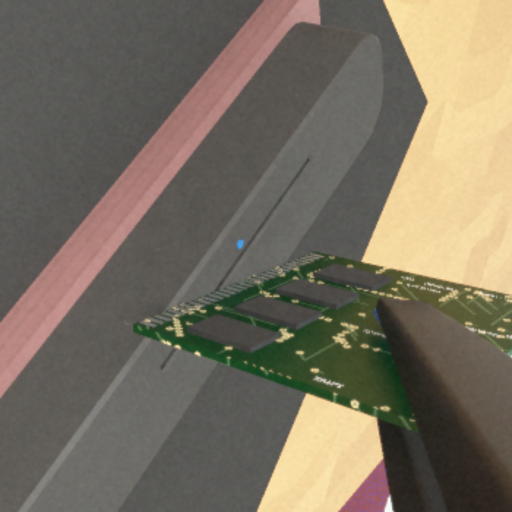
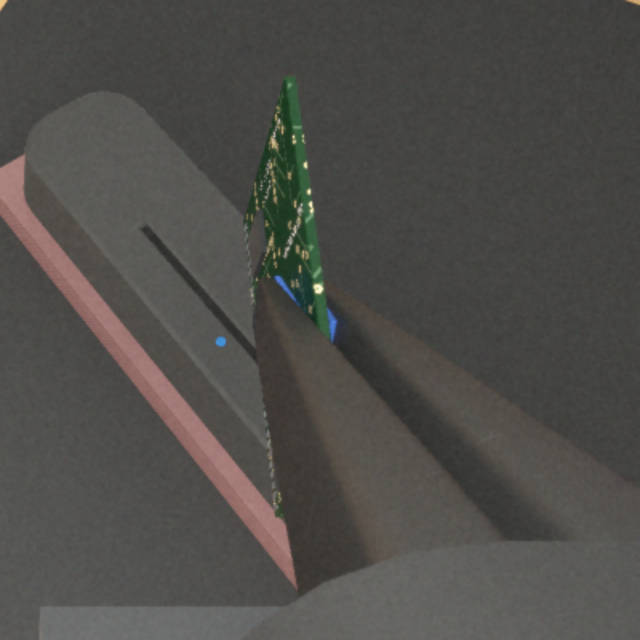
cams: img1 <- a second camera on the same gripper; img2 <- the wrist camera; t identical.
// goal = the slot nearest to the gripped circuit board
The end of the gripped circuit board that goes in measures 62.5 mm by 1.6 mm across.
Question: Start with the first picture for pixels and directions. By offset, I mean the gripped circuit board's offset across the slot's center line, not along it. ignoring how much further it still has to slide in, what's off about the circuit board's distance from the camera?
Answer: it's too close
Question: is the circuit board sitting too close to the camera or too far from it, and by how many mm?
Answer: too close to the camera, 6.1 mm
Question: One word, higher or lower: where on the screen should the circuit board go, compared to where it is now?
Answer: higher
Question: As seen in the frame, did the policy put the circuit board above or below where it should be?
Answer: Below
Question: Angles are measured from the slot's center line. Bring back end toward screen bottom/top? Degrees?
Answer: Toward screen bottom, 5°
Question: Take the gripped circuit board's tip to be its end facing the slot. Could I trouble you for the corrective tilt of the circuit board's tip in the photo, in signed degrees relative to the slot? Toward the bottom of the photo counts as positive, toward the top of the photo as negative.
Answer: -5°
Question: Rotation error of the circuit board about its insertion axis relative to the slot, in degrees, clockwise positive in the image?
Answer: +34
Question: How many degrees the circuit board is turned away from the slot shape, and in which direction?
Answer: 34° clockwise
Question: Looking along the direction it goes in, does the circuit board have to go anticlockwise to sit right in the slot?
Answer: Yes
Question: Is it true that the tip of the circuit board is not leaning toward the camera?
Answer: Yes
